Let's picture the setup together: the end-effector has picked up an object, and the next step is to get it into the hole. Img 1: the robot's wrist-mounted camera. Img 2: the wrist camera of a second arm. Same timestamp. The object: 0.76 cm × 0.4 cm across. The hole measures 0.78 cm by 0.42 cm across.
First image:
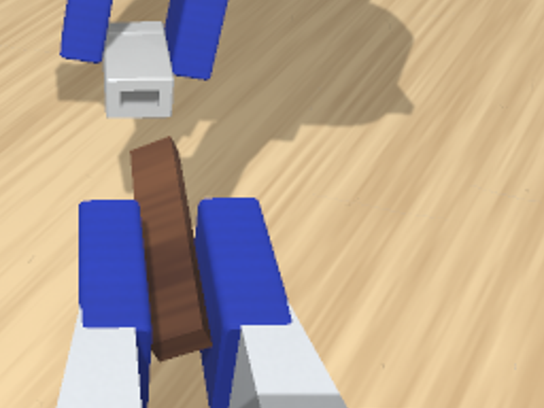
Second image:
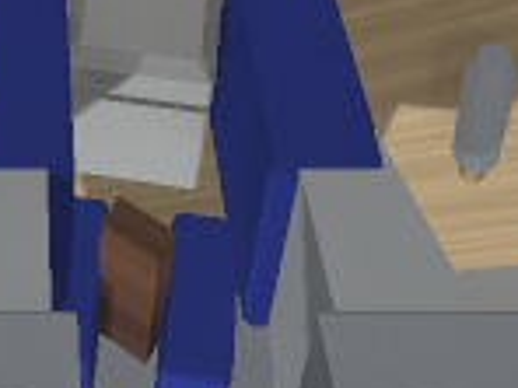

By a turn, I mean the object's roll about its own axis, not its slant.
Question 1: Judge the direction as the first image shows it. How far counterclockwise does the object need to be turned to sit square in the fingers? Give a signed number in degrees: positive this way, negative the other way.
-25
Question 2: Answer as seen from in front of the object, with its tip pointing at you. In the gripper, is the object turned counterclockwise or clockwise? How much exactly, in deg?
Clockwise, 25°
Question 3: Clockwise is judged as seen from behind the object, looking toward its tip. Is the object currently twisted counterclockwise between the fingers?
Yes
